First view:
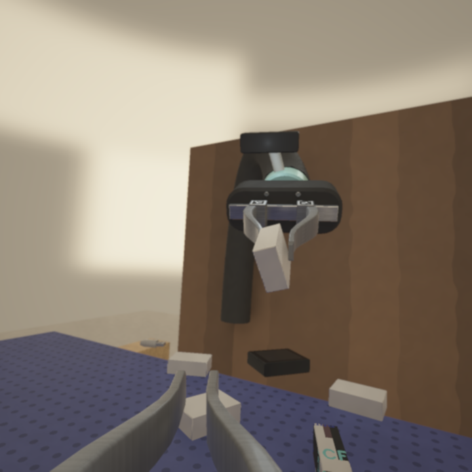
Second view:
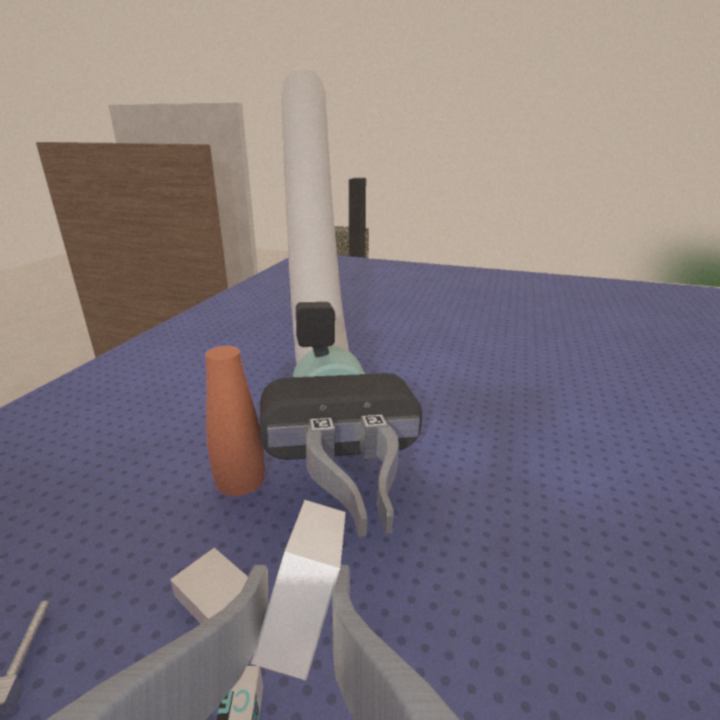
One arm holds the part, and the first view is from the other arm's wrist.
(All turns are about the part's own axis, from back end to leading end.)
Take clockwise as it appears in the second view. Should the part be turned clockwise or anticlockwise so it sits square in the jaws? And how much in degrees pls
Anticlockwise, 17 degrees

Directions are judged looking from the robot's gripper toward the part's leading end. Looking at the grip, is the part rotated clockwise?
Yes

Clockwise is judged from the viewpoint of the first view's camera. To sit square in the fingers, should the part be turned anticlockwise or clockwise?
Clockwise

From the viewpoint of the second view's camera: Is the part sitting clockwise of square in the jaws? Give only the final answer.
Yes
